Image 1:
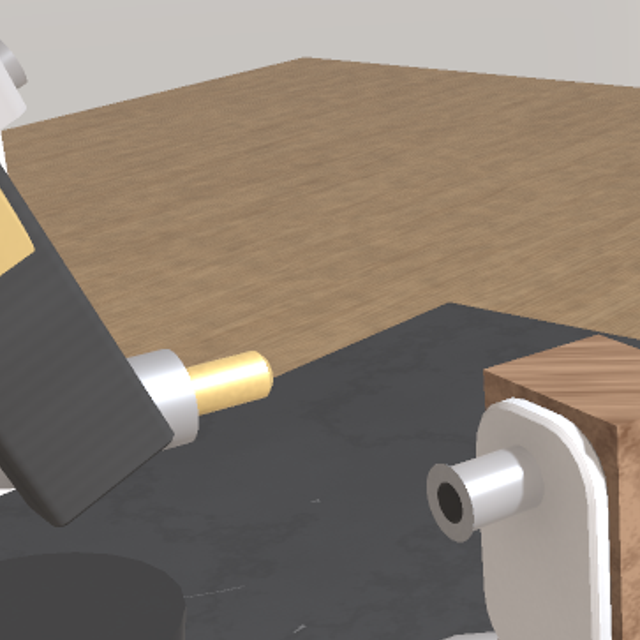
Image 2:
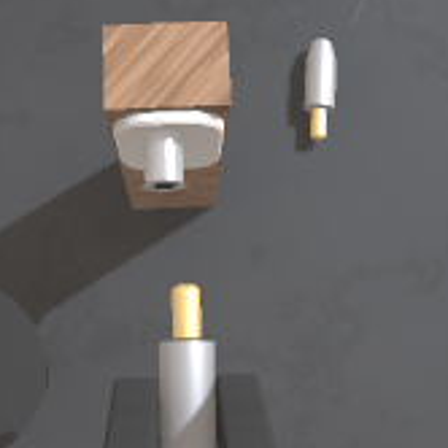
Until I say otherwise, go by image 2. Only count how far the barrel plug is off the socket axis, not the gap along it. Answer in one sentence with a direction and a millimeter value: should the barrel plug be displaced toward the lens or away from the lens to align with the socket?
It should be displaced 26 mm away from the lens.
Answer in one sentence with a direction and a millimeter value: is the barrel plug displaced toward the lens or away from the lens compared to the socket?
It is displaced 26 mm toward the lens.
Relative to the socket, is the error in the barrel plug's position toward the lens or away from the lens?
Toward the lens
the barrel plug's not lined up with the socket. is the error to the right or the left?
to the right
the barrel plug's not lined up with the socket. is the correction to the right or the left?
to the left
